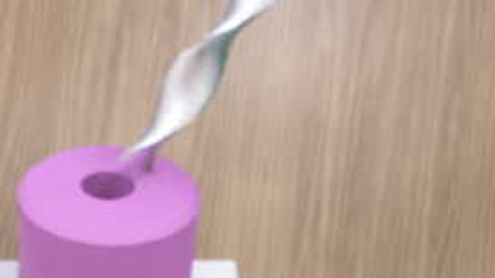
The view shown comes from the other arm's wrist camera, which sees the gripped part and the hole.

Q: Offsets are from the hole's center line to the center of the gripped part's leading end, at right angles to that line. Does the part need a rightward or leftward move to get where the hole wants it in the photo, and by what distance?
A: Leftward, 4 mm
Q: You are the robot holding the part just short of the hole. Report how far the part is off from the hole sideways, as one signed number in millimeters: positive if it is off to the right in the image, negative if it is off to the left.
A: +4 mm
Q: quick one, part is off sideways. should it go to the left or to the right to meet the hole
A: to the left
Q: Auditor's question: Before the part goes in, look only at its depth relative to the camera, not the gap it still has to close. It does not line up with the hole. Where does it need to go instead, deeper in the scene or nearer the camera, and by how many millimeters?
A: Nearer the camera, 2 mm
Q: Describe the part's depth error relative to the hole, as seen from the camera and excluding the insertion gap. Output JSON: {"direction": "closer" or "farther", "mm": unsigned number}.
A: {"direction": "farther", "mm": 2}
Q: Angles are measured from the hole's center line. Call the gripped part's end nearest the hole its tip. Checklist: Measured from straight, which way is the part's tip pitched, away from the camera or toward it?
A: The tip is pitched 15° toward the camera.
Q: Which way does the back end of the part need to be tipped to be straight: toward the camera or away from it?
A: The back end needs to be tipped toward the camera.
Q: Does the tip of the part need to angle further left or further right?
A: Further right
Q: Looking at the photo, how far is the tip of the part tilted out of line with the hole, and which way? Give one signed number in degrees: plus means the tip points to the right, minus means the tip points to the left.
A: -30°
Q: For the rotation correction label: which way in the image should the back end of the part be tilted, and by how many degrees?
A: Left, 30°
